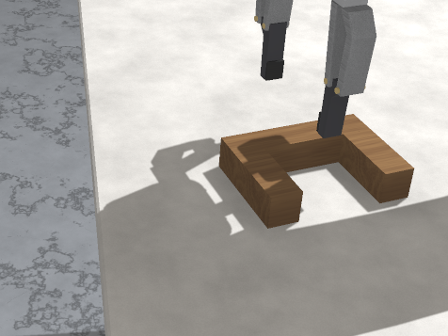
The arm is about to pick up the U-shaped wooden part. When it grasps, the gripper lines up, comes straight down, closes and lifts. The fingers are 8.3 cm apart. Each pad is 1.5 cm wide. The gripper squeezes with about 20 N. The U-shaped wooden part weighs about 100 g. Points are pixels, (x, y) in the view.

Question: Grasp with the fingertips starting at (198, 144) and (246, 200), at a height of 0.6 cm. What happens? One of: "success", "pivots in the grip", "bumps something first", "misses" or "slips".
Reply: bumps something first
